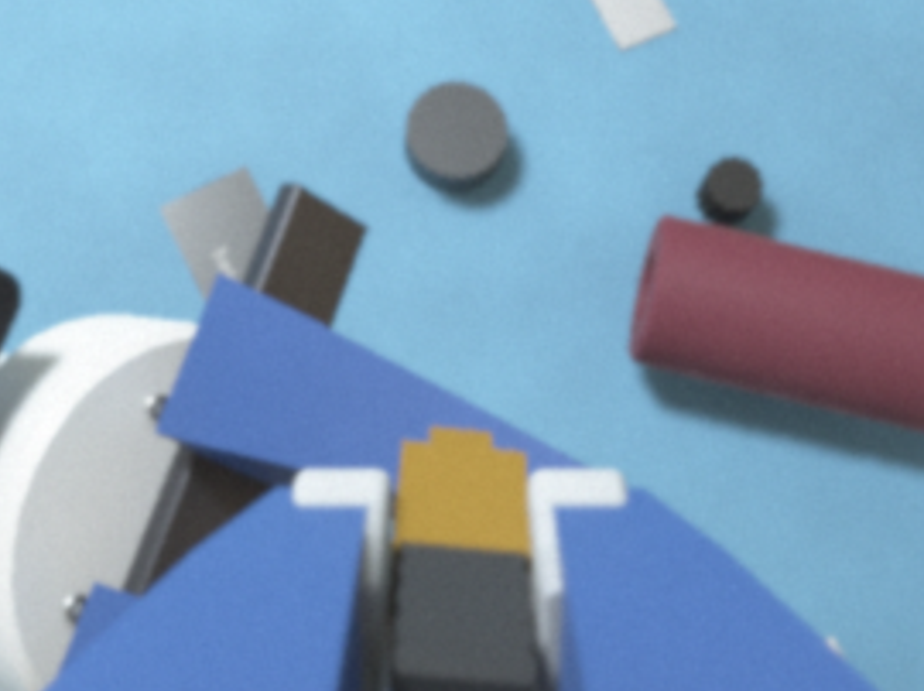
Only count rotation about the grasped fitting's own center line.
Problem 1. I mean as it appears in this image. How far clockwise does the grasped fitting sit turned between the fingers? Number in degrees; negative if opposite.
5.8

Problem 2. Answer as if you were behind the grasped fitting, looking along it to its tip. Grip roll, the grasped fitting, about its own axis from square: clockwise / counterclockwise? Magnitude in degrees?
Clockwise, 5.8°
